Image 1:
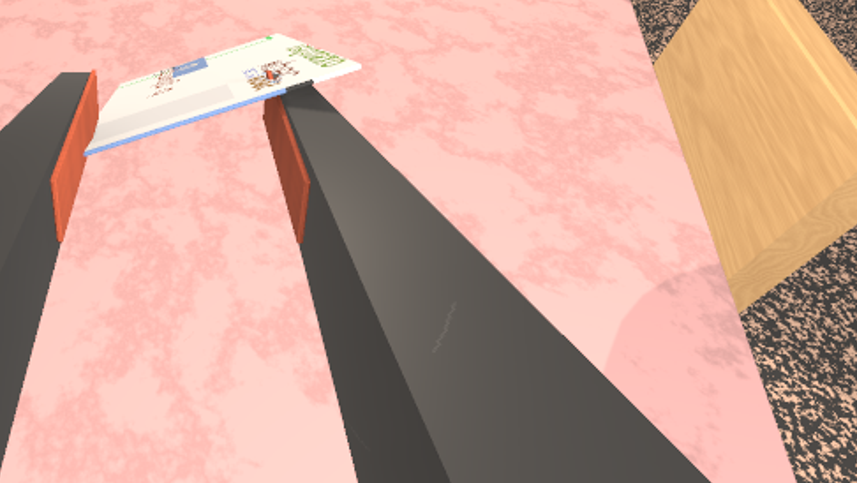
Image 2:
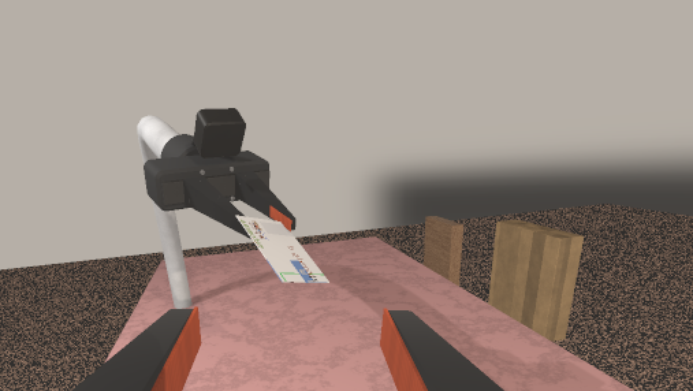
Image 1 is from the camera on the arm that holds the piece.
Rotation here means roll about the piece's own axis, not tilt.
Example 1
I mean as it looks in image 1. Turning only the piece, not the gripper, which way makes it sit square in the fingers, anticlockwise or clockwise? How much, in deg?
clockwise, 18.5°
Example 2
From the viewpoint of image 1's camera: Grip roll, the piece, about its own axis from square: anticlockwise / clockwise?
anticlockwise
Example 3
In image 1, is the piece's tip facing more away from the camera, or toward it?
away
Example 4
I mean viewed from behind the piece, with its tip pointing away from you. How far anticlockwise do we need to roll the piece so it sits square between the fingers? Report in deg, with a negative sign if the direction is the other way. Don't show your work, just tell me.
-18.5
